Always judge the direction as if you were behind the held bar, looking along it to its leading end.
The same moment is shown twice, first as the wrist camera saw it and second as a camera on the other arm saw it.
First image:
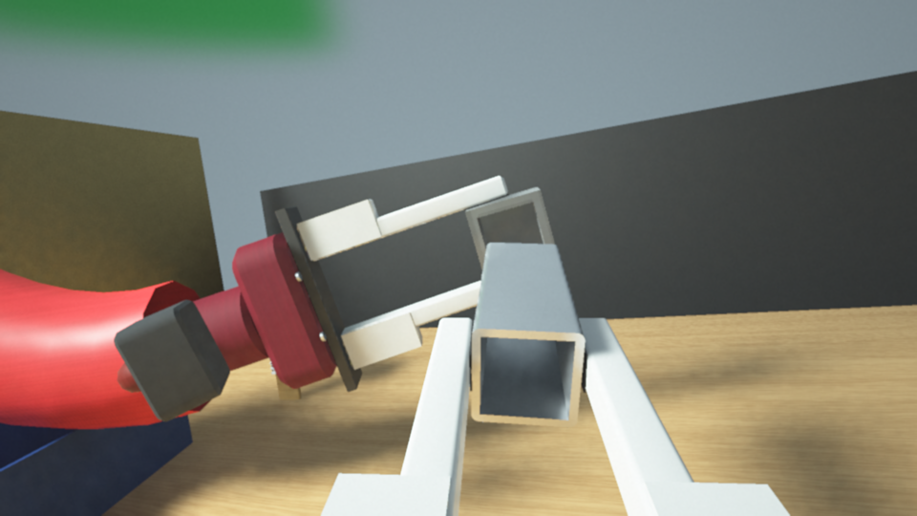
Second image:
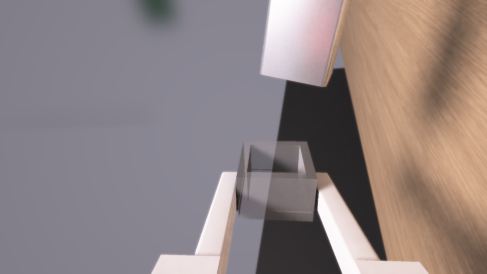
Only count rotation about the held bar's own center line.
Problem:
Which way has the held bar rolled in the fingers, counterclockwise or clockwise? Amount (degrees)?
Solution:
Clockwise, 2°

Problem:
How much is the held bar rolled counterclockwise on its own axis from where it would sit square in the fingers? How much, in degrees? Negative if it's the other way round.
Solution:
-2
